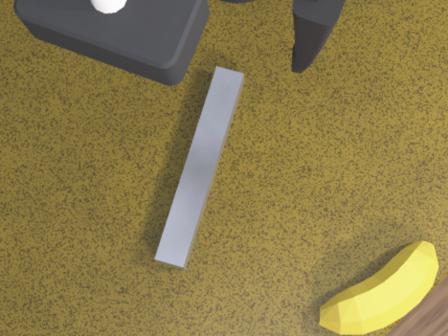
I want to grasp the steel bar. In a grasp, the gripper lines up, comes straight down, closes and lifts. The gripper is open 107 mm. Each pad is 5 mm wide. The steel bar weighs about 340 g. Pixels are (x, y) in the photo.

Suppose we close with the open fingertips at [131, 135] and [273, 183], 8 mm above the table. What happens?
It's held firmly, and lifts cleanly.
